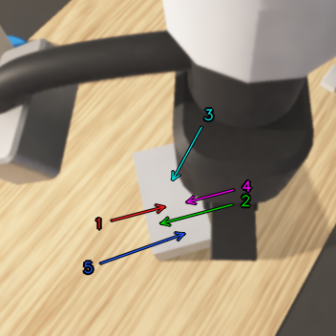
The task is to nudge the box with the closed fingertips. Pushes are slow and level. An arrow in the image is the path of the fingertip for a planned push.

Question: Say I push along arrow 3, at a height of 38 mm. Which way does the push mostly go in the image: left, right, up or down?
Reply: down

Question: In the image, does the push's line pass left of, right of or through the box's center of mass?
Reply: Left of it

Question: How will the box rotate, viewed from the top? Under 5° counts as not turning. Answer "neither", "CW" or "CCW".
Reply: CCW
